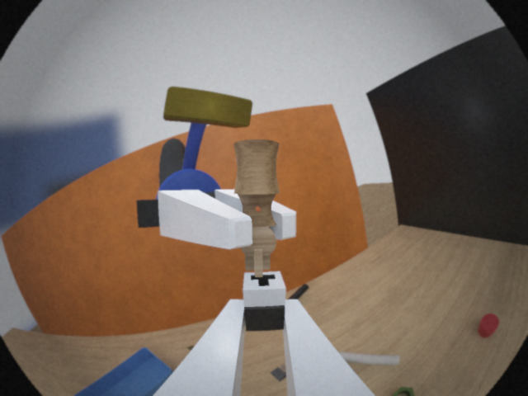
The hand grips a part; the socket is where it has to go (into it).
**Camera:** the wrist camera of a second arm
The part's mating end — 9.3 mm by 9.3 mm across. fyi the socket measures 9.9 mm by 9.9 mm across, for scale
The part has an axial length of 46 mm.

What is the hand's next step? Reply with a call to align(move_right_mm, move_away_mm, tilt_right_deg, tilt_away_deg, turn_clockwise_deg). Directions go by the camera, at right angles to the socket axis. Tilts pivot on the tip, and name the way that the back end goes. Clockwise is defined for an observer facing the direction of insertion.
align(2.0, 8.9, 0, 3, 2)
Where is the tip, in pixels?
[258, 271]
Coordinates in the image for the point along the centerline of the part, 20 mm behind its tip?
[257, 219]
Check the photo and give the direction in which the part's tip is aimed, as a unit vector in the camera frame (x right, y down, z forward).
[0.01, 1.00, 0.07]
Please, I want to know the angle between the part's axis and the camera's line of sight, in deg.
63
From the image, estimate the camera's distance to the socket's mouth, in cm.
8.2 cm
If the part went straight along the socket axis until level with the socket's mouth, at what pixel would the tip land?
[258, 290]
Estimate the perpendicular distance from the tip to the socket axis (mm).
9.2
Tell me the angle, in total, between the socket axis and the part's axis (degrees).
3
